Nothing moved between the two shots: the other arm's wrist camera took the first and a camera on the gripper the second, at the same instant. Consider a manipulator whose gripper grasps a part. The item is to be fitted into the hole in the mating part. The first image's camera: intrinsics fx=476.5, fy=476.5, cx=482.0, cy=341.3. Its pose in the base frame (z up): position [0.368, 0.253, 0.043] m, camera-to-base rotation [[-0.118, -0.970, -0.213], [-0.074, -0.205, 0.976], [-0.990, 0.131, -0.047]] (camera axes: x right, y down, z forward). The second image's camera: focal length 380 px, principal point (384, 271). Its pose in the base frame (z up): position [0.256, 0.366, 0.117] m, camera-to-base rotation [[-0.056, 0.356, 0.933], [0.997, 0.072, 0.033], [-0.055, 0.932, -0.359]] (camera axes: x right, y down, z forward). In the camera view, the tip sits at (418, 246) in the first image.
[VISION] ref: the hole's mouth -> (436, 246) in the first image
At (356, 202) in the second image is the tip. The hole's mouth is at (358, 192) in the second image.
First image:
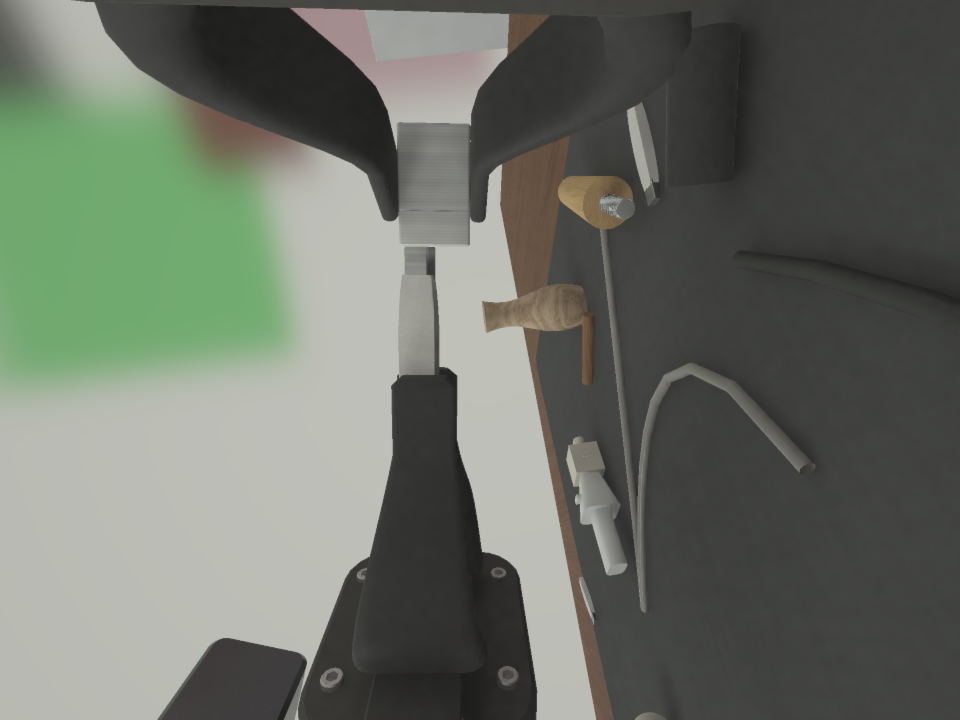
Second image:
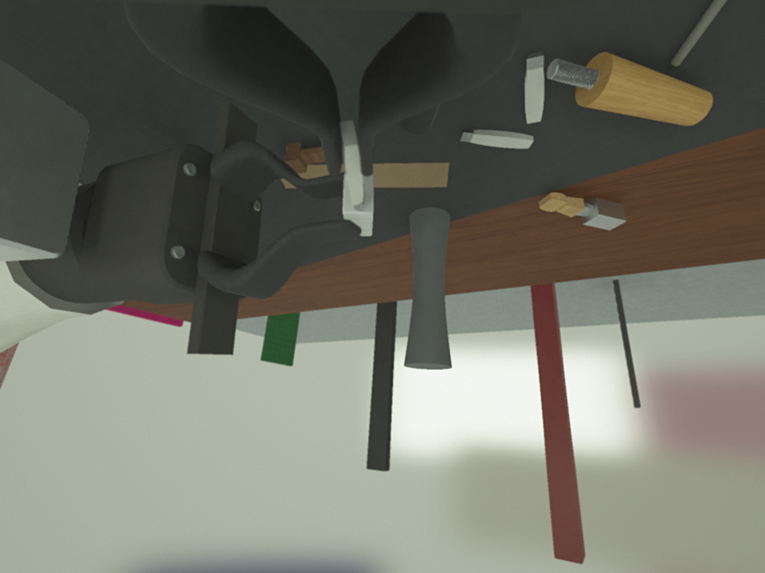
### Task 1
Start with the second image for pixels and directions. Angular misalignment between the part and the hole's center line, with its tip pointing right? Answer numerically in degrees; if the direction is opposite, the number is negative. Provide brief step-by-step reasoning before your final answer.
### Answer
Tip at (356, 202)
30 mm back along its center line: (351, 156)
If it were straight, that would be at (354, 156)
The difference has a component of 2.9 px left
At about 3.85 px/mm, that's 2.9 / 3.85 = 0.8 mm
Its rear end leans asin(0.8 / 30) = 2° that way, so its tip points right
=> 2

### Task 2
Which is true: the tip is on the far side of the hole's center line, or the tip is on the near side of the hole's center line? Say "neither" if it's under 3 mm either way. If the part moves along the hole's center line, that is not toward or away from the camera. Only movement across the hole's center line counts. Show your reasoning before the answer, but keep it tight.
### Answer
The second image: tip at (356, 202), hole at (358, 192)
The first image: tip at (418, 246), hole at (436, 246)
Let g be the gap along the axis, d the offset away from the second image's camera, and s the offset to the right in the second image
s ≈ -0.8 mm
In the second image it looks -3.3 mm out along the axis: 0.42 g + 0.91 d + 0.01 s = -3.3
In the first image it looks 0.2 mm out along the axis: 1.0 g - 0.01 s = 0.2
Solving: g = 0.2 mm, d = -3.7 mm
=> Near side

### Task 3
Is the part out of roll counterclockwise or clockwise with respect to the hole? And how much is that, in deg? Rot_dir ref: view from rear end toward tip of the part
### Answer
Counterclockwise, 12°

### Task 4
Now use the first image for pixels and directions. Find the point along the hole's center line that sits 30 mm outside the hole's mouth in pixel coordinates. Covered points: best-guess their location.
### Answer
(436, 378)

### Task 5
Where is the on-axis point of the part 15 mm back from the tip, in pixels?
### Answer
(418, 315)

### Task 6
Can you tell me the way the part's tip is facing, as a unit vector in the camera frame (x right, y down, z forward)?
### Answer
[0.01, -0.98, -0.18]

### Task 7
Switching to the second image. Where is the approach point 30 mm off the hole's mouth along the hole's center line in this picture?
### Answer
(356, 143)

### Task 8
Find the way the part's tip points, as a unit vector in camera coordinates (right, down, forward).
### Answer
[-0.02, 0.23, 0.97]

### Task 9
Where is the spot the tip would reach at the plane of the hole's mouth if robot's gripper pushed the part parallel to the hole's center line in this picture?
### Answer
(356, 203)

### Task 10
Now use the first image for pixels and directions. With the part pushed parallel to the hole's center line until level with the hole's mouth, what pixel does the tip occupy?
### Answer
(418, 245)

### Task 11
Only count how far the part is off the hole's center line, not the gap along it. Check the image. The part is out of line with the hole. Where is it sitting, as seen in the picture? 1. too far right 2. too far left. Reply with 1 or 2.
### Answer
2

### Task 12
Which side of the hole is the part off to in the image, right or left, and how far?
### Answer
Left, 3.9 mm
